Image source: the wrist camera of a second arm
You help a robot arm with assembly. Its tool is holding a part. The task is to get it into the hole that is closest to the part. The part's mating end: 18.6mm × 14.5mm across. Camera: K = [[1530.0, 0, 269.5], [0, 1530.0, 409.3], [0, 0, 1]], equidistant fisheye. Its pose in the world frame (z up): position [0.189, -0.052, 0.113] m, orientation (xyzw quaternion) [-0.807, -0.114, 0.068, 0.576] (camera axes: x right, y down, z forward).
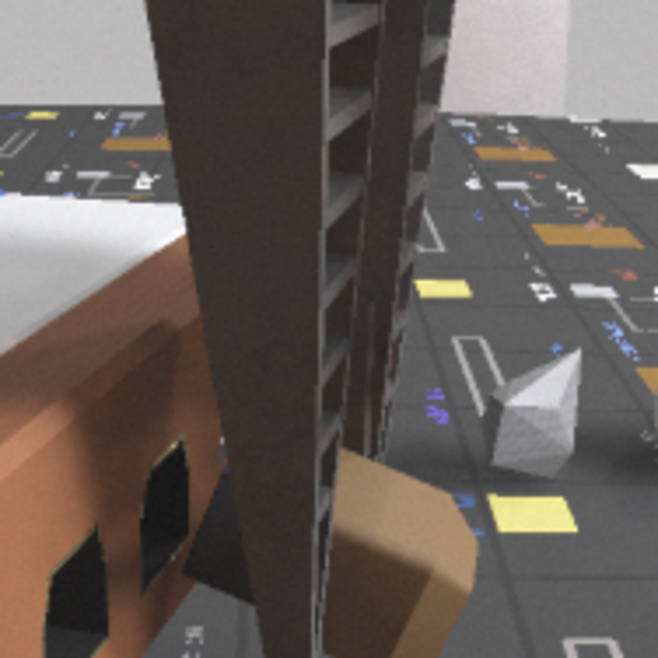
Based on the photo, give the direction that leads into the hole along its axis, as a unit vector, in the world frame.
[-1.00, 0.00, 0.00]
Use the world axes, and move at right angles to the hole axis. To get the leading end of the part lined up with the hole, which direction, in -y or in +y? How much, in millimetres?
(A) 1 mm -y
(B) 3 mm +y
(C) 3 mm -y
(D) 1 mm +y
C
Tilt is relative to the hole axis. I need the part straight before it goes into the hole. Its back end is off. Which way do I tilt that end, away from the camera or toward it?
Toward the camera.
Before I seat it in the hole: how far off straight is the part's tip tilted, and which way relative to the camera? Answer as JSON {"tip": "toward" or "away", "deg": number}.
{"tip": "toward", "deg": 13}
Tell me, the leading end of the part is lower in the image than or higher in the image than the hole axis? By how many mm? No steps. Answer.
Higher, 2 mm
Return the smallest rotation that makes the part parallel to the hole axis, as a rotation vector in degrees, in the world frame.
[0, -20, -5]
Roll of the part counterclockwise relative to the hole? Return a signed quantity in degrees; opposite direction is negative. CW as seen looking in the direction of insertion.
2
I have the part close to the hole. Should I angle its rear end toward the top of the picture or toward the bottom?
Top
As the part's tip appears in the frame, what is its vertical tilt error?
Tip tilted up
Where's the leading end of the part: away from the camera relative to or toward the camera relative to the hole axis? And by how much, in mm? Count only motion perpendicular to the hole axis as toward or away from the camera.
Away, 2 mm
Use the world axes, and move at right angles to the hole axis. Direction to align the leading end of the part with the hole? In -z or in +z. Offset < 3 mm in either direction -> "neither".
neither
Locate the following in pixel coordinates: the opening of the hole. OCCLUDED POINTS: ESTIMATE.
[165, 510]
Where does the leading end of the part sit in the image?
[214, 497]
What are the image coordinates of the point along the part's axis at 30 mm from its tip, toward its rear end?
[426, 587]
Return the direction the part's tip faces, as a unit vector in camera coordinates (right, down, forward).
[-0.92, -0.39, 0.03]
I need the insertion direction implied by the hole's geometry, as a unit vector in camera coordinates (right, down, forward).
[-0.97, -0.11, 0.24]
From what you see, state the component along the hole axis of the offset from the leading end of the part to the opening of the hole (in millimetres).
6 mm
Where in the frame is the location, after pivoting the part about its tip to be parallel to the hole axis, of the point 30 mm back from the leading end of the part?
[442, 525]
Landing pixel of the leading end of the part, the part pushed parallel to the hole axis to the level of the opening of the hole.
[173, 491]
